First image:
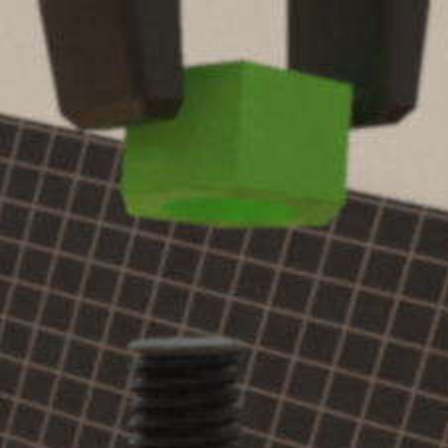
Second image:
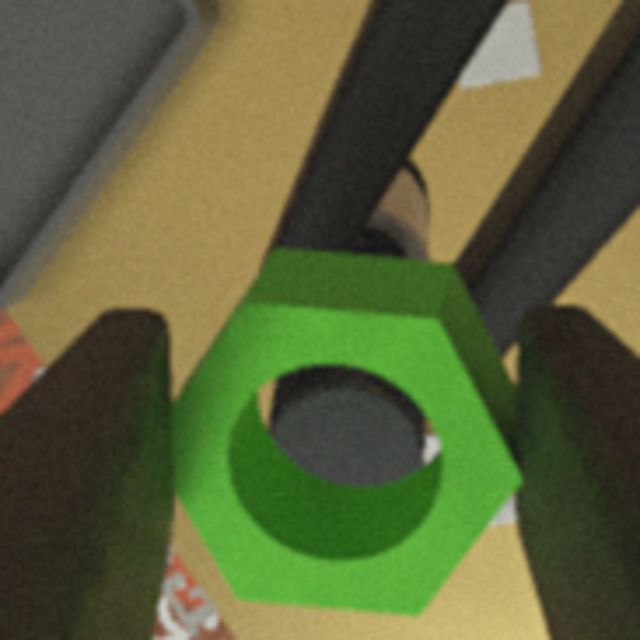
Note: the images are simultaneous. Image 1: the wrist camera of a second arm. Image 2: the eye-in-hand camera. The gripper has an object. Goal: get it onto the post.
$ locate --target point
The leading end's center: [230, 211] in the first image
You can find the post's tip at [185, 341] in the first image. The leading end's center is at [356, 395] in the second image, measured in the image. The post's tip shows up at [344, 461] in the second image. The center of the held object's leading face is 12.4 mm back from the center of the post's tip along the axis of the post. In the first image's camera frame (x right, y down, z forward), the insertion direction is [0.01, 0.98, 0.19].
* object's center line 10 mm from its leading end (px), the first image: [236, 98]
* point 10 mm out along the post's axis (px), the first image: [185, 240]
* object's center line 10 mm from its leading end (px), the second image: [335, 462]
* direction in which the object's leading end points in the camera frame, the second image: [0.07, -0.30, 0.95]
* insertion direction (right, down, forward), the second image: [-0.04, -0.24, 0.97]
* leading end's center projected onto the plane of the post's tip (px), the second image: [359, 335]
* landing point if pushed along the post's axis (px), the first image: [230, 347]

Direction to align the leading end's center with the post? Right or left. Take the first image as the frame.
left

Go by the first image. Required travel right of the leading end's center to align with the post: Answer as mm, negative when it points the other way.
-4.3

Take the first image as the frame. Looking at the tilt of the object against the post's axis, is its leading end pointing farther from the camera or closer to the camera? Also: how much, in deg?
7 deg closer

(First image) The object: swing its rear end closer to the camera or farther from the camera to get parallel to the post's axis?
closer

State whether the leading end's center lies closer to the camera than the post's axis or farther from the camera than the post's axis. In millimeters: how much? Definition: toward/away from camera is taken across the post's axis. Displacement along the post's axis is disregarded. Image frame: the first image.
8.4 mm closer

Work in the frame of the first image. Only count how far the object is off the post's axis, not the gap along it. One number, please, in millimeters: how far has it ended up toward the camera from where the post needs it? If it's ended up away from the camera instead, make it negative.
+8.4 mm
